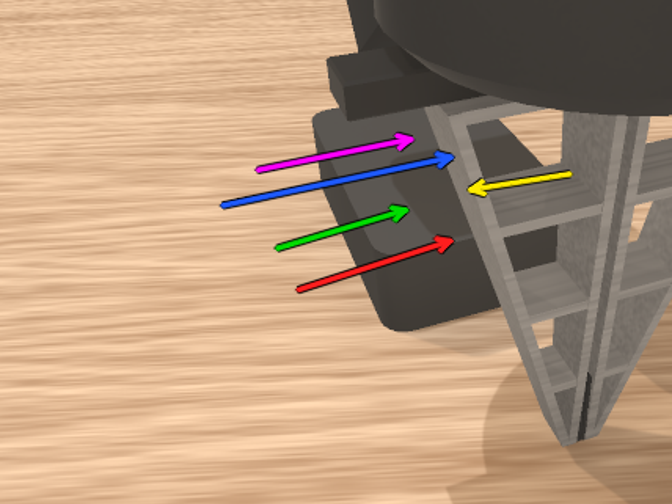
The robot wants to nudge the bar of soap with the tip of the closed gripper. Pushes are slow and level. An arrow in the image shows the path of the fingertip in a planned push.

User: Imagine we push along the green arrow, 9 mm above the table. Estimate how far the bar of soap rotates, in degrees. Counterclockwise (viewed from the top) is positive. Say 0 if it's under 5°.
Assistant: 0
